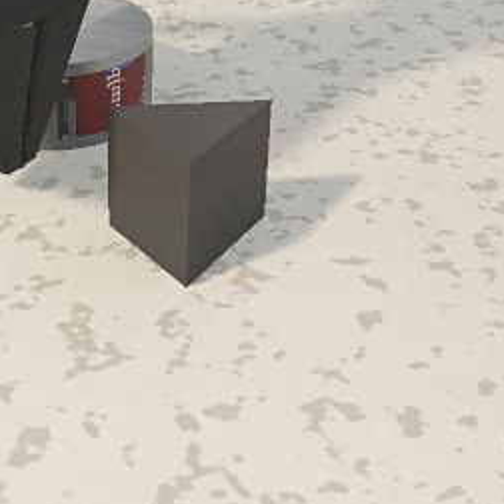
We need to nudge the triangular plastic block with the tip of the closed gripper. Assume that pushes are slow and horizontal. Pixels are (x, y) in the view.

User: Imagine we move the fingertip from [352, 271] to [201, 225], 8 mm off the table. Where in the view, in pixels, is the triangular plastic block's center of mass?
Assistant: [188, 183]

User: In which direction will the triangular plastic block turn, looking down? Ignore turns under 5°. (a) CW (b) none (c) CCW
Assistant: b
